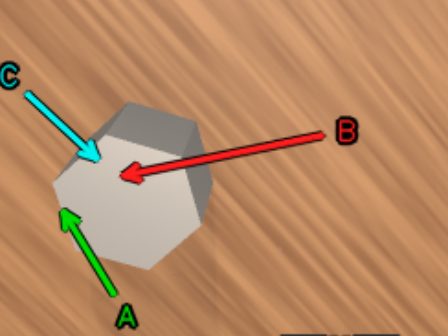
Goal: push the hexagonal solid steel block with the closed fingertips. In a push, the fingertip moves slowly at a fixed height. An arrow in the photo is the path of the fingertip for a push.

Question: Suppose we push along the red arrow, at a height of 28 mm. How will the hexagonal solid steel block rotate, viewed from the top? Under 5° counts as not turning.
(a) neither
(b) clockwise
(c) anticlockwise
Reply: c
